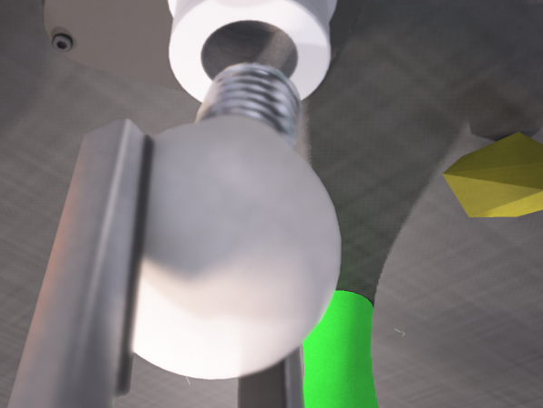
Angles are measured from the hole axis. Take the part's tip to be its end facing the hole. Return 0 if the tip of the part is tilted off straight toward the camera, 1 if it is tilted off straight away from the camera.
1
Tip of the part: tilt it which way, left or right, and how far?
7.7° to the left
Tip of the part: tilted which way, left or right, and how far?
7.7° to the right
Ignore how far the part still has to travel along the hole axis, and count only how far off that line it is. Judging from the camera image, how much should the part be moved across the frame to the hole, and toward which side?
1.2 mm toward the left
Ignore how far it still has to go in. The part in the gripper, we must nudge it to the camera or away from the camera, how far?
To the camera, 1.0 mm.
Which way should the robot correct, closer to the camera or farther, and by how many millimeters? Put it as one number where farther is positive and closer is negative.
-1.0 mm
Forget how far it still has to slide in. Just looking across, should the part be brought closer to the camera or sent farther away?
closer
